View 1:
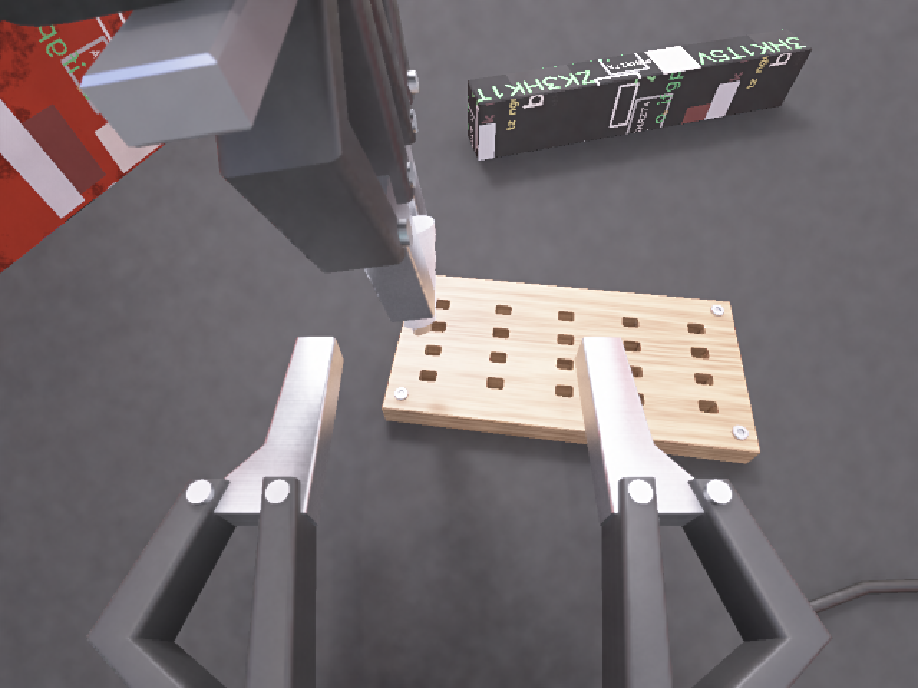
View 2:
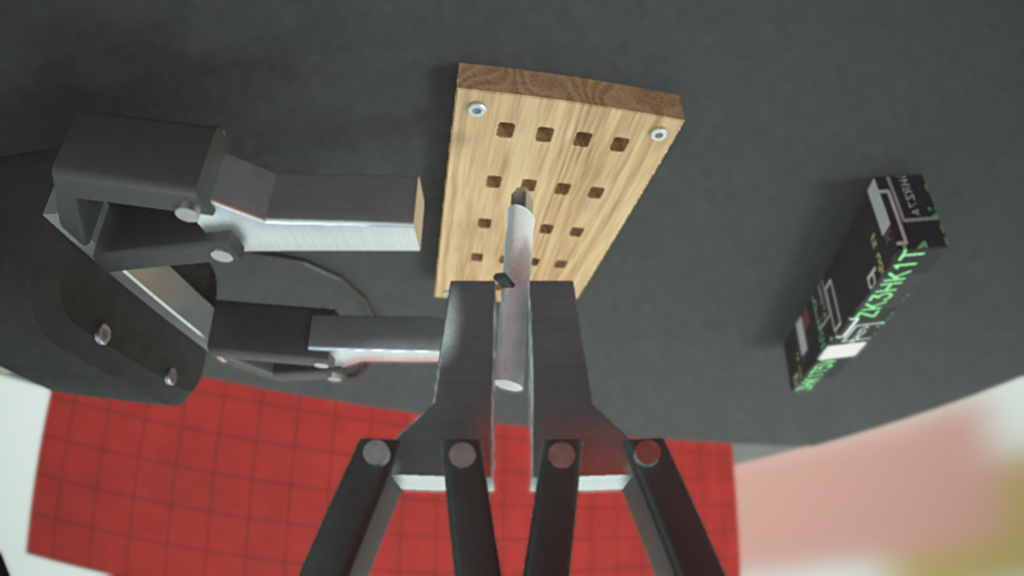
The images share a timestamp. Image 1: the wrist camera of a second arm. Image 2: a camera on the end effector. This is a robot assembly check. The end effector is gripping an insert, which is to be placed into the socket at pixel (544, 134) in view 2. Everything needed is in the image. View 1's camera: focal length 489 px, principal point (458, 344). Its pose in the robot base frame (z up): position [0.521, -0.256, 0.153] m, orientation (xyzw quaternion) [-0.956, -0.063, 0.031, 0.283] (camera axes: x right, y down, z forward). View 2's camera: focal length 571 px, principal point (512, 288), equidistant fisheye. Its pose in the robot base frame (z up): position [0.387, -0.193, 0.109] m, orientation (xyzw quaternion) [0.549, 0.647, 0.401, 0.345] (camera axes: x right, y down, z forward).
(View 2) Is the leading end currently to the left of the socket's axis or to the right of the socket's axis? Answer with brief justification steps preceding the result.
Leading end at (522, 190), socket at (544, 134)
Gap along the axis ≈ 19.8 mm
Pushed straight in, it lands at (522, 128)
Its miss has a component of 21.6 px left
Scale that way ≈ 3.89 px/mm
Offset = 21.6 / 3.89 = 5.6 mm
Answer: Left

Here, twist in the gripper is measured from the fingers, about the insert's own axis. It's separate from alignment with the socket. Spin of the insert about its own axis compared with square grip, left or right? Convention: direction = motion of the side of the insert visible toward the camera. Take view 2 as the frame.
Left

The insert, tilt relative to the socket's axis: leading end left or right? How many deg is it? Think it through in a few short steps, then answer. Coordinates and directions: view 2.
Leading end at (522, 190)
30 mm back along its center line: (514, 309)
If it were straight, that would be at (523, 307)
The difference has a component of 9.3 px left
At about 4.73 px/mm, that's 9.3 / 4.73 = 2.0 mm
Its back end leans asin(2.0 / 30) = 4° that way, so its leading end points right
Answer: Right, 4°

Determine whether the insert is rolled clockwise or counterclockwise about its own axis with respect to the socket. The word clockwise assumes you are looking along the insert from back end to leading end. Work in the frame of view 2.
Counterclockwise

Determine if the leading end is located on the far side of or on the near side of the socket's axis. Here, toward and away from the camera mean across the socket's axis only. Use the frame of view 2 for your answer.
Near side

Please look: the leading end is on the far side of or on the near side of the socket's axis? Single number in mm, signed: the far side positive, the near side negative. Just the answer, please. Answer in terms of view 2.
-2.5

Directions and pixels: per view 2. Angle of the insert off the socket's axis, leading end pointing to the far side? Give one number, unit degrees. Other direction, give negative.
-3

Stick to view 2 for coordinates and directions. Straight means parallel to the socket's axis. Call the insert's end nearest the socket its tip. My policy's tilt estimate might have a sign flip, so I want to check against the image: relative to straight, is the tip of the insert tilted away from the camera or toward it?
The tip is tilted toward the camera.

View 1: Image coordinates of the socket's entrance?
(433, 350)

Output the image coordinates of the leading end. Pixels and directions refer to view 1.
(421, 331)

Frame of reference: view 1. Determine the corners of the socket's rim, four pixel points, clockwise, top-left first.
(425, 344), (442, 346), (440, 356), (423, 354)

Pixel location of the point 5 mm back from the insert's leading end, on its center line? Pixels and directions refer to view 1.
(420, 323)

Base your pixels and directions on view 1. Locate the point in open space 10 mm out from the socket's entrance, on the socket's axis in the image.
(431, 334)

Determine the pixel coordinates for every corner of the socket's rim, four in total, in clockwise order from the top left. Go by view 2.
(538, 126), (555, 128), (550, 142), (534, 140)

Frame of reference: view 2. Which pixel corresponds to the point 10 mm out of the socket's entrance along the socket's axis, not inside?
(545, 164)

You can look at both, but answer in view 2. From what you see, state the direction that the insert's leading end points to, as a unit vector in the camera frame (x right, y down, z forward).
[0.07, -0.92, 0.39]

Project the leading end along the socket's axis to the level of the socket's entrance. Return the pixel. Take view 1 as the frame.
(426, 364)
